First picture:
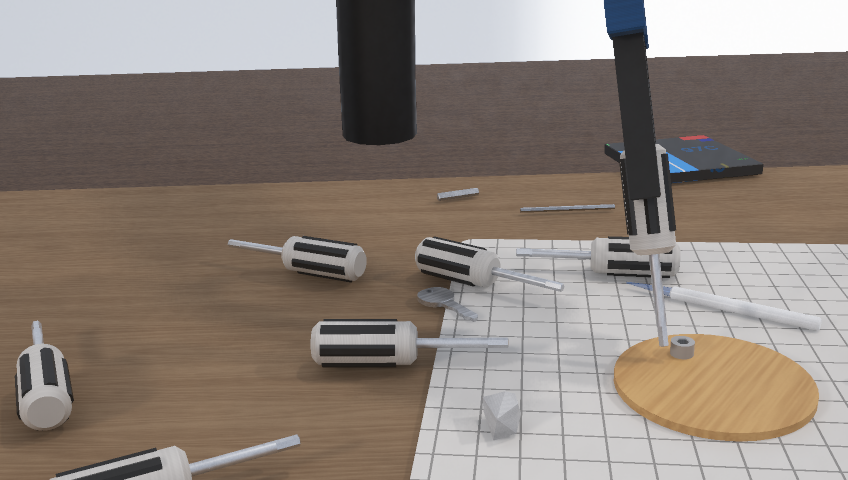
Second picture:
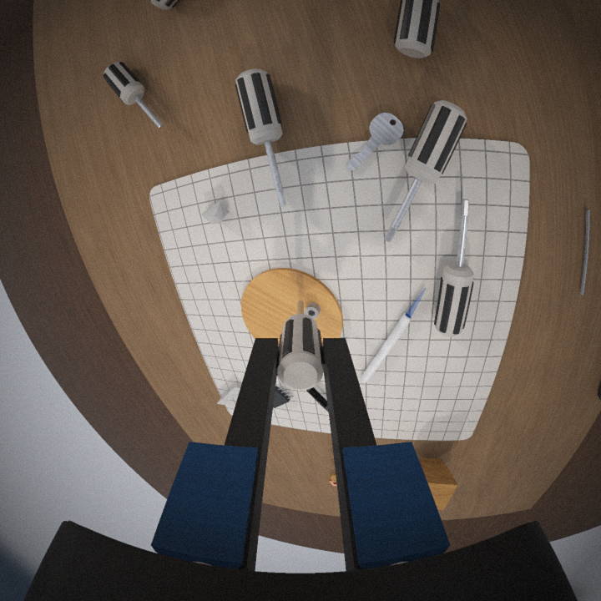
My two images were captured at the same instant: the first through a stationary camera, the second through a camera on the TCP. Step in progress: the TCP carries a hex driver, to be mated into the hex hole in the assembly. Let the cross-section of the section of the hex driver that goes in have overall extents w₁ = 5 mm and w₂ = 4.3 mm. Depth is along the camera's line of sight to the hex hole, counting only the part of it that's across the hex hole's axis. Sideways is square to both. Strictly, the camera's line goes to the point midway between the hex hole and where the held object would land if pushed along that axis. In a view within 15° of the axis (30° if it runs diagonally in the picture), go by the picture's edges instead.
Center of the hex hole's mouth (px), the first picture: (682, 341)
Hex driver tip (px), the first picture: (664, 346)
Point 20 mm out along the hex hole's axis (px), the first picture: (686, 304)
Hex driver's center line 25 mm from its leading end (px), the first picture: (658, 295)
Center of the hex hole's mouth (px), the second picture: (311, 313)
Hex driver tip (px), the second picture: (300, 302)
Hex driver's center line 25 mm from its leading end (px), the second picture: (300, 315)
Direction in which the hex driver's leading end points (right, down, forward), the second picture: [0.00, -0.34, 0.94]
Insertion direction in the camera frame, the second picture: [0.29, -0.48, 0.83]
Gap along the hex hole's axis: 1 mm
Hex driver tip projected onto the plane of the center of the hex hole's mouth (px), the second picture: (300, 302)
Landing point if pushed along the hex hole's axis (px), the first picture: (663, 347)
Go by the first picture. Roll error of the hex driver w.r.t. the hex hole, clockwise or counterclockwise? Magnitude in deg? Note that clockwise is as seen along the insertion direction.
Unclear from this view: probably between 2 degrees counterclockwise and 40 degrees counterclockwise. I'd look again from closer, or from another side.
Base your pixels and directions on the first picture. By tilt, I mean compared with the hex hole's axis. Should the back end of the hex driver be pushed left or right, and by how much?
Right, 10°
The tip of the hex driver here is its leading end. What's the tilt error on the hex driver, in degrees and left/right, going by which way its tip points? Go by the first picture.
10° right
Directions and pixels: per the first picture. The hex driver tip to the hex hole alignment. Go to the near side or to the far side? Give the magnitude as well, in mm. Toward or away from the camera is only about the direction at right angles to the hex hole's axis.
Far side, 9 mm
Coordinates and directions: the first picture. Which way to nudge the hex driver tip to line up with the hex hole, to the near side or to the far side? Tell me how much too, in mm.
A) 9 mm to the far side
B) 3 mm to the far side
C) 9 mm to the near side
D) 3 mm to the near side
A
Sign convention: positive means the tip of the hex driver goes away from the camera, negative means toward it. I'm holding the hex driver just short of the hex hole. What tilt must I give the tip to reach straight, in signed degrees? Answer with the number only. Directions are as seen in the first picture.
17
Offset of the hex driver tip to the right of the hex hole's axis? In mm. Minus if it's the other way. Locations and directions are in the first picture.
-9
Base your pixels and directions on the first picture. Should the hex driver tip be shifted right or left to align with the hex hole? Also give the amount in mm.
Right, 9 mm
